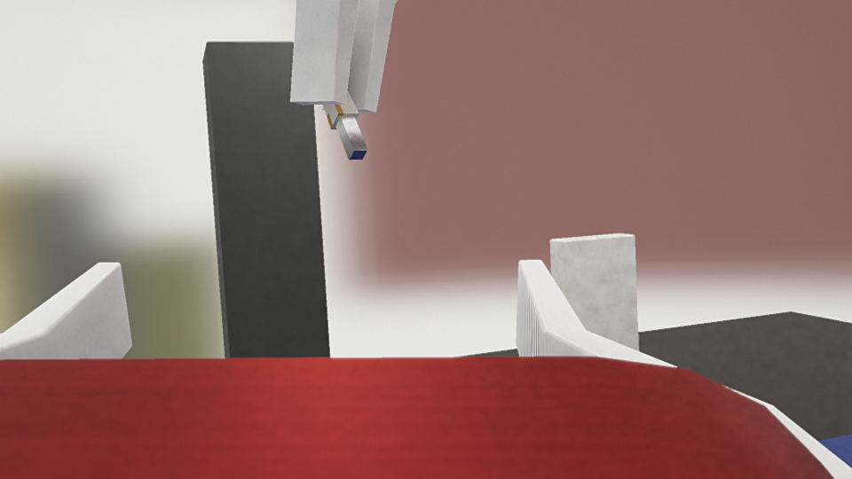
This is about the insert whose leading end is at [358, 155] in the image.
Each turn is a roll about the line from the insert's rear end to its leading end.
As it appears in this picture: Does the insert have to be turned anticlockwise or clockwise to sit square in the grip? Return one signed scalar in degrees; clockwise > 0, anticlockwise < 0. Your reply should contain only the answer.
+19.1
